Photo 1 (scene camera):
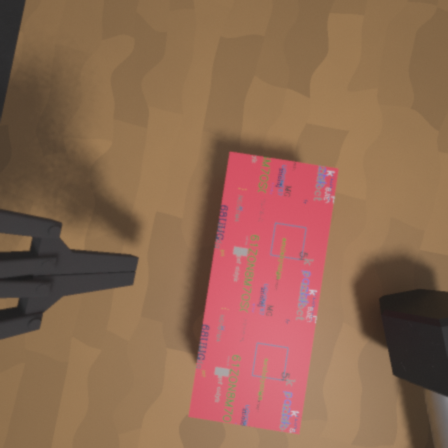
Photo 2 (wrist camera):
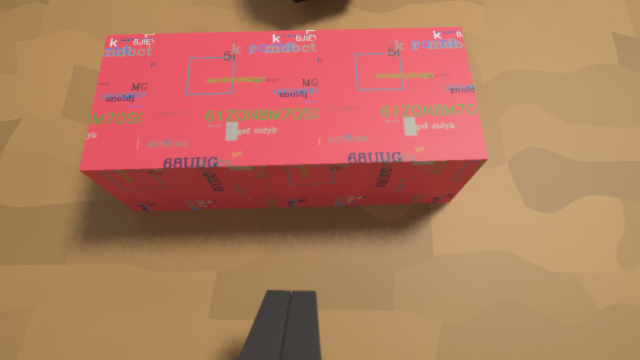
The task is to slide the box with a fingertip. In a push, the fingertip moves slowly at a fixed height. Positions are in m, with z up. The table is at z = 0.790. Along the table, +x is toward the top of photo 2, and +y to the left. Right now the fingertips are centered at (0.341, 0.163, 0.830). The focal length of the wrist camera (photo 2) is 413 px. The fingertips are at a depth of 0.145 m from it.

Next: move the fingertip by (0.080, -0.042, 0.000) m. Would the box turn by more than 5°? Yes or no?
Yes
